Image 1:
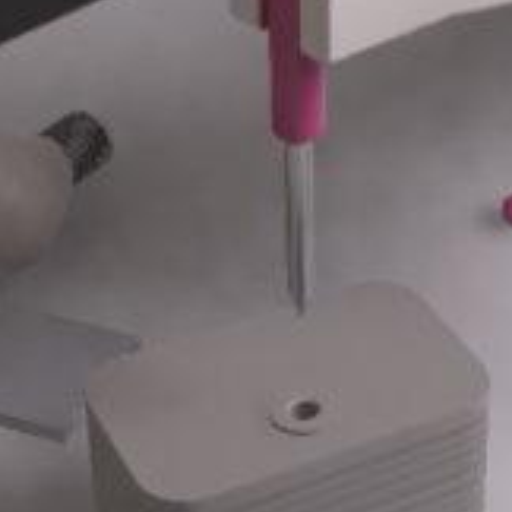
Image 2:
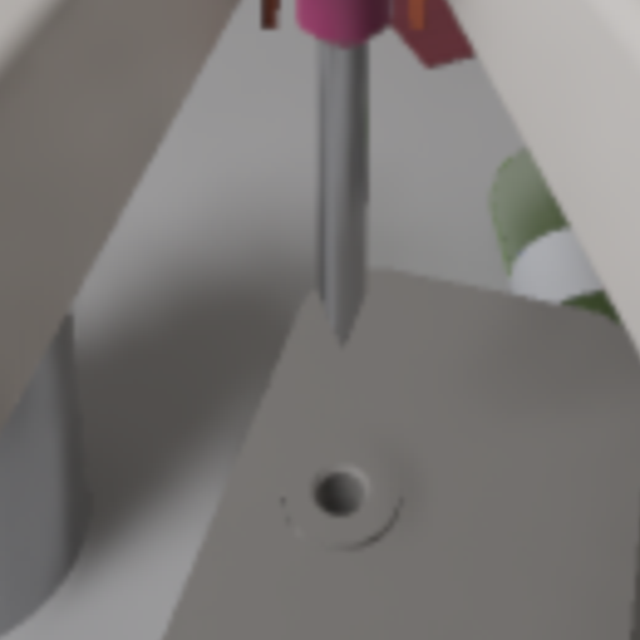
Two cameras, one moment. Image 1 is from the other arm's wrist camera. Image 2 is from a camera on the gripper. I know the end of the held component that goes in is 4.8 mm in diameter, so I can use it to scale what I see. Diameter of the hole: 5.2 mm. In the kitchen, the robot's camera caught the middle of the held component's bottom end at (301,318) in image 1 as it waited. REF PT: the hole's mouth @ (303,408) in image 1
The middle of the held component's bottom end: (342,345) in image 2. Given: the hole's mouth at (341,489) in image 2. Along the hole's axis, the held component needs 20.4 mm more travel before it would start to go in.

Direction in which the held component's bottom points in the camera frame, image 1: [-0.01, 0.87, 0.49]
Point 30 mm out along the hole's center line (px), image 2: (342,271)
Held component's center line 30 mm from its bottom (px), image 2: (343,100)
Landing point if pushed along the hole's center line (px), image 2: (341,489)
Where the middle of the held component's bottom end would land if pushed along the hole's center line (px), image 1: (303,408)
